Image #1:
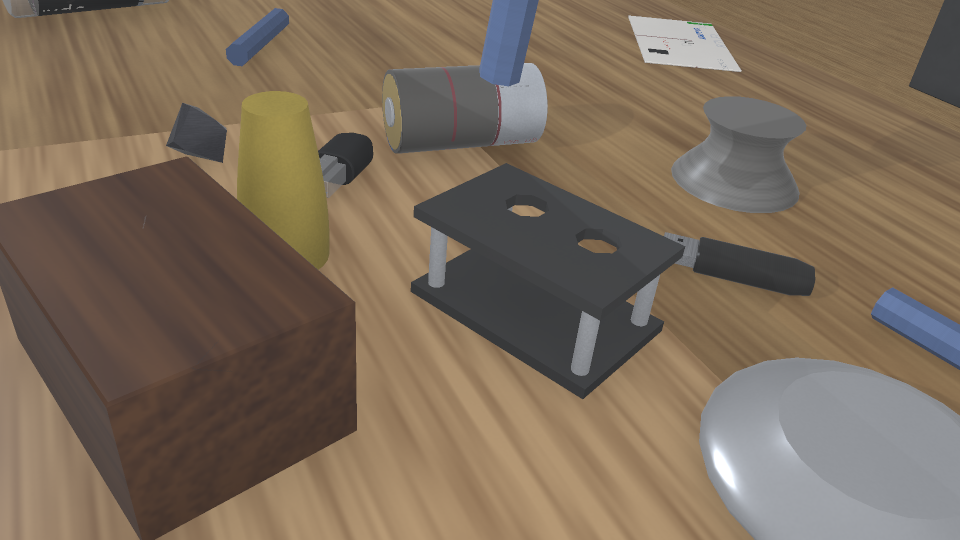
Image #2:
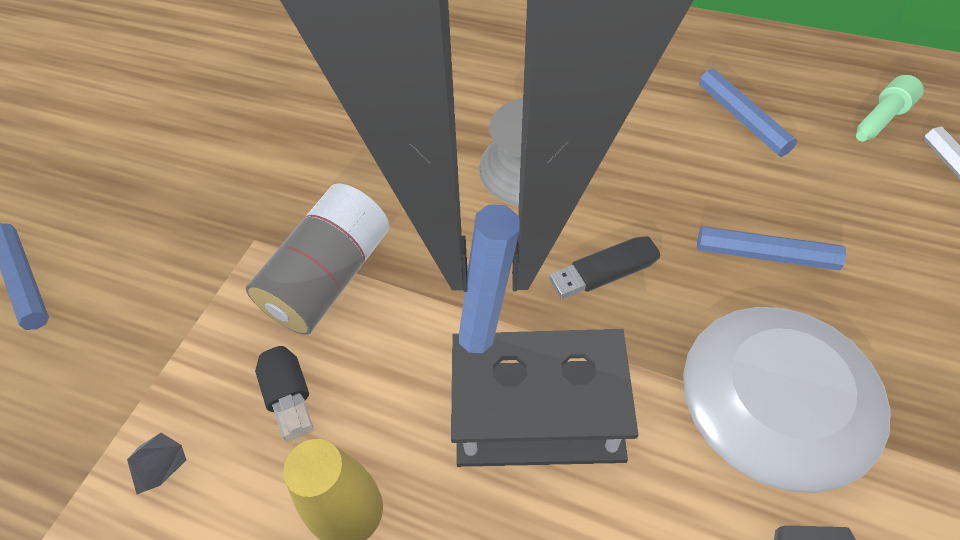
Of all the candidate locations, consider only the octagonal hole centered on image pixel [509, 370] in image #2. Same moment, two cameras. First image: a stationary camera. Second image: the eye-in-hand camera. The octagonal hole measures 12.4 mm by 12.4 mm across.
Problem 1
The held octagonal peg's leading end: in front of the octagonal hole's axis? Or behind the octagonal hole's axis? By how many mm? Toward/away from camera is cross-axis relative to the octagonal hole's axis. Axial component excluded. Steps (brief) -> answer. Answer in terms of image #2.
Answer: Image #2: lower end at (475, 337), octagonal hole at (509, 370)
Image #1: lower end at (499, 75), octagonal hole at (527, 205)
Let g be the gap along the axis, d the offset away from image #2's camera, and s the offset to the right in image #2
s ≈ -10.9 mm
In image #2 it looks 10.6 mm out along the axis: 0.42 g + 0.9 d + 0.05 s = 10.6
In image #1 it looks 33.4 mm out along the axis: 0.87 g + 0.42 d - 0.26 s = 33.4
Solving: g = 37.6 mm, d = -5.2 mm
Answer: In front, 5.2 mm
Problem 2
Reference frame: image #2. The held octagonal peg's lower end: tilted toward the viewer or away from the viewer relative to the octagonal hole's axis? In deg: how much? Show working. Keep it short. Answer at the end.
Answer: If it were straight, the held octagonal peg would be seen about 28° from end-on
It's seen about 28° from end-on
Its upper end leans 28 - 28 = 0°
Answer: 0 degrees
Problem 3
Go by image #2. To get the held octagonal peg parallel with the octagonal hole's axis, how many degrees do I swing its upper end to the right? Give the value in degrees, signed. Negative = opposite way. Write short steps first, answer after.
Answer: Lower end at (475, 337)
50 mm back along its center line: (492, 248)
If it were straight, that would be at (466, 246)
The difference has a component of 26.4 px to the right
At about 3.88 px/mm, that's 26.4 / 3.88 = 6.8 mm
Its upper end leans asin(6.8 / 50) = 8° that way, so its lower end points to the left
Answer: -8
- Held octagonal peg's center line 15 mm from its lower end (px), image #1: (510, 22)
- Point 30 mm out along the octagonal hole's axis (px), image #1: (540, 109)
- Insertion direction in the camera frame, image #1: [-0.08, 0.82, 0.57]
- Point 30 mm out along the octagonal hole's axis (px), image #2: (509, 332)
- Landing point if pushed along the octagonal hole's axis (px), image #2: (480, 386)
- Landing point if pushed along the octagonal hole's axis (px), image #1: (487, 197)
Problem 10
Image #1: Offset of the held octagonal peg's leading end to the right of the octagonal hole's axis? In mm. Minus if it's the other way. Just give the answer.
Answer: -12.0
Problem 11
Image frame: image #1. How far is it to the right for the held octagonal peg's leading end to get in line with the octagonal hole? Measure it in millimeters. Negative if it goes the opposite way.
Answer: 12.0
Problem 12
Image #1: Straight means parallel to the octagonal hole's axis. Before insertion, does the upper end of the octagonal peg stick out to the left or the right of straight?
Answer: right
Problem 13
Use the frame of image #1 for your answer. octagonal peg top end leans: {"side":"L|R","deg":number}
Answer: {"side":"R","deg":6}
